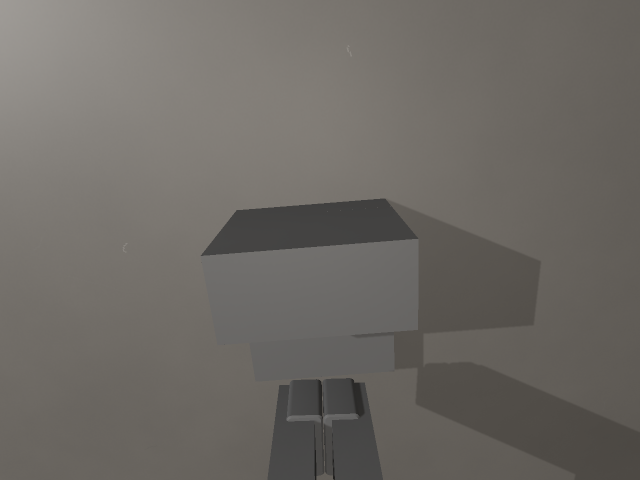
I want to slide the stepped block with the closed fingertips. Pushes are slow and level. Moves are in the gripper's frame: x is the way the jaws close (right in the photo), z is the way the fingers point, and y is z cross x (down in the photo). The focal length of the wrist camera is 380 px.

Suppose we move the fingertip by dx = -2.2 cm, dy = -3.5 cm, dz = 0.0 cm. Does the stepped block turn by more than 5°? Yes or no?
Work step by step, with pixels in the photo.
The push goes from [322, 406] to [247, 315].
In the photo, it goes mostly up.
The center of mass is at [315, 281]. Projected to the push's height, it's at [316, 318].
The push's line passes left of the center of mass.
Pushing up, left of the center of mass, turns it clockwise.
Answer: Yes
